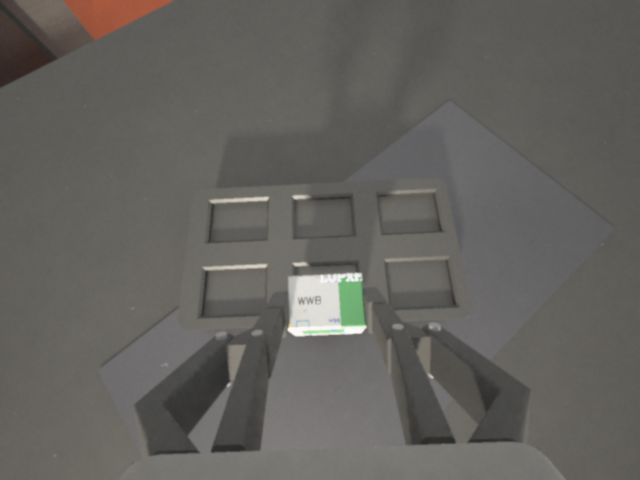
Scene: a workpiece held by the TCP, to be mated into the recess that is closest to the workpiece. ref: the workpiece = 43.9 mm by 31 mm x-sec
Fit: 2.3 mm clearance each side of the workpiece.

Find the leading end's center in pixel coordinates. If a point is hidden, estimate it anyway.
(326, 311)
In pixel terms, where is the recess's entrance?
(326, 286)
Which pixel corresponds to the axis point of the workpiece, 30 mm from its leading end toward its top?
(326, 302)
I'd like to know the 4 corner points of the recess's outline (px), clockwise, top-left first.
(295, 265), (356, 262), (360, 309), (295, 311)
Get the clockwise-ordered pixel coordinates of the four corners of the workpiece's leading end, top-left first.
(296, 291), (355, 289), (359, 331), (297, 334)
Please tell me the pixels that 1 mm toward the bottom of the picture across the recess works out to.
1.3
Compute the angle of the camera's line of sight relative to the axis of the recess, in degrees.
9 degrees
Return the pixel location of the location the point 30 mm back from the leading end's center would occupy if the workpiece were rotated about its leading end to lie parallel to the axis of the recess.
(326, 307)
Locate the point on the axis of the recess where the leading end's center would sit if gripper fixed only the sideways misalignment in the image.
(326, 283)
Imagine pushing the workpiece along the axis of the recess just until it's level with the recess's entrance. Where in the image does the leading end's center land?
(327, 312)
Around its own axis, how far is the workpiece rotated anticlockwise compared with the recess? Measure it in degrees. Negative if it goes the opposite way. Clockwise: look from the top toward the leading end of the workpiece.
0
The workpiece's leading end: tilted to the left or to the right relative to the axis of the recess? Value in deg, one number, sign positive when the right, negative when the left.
1
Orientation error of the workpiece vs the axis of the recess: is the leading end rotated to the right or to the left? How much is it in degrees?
Right, 1 degree
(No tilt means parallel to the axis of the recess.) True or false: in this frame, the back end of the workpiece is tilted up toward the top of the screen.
True
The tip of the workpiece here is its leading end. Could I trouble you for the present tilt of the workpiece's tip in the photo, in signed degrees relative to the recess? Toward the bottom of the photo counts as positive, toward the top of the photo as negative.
+6°
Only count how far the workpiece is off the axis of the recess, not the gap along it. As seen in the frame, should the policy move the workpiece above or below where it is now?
Above
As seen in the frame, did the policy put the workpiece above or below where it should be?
Below
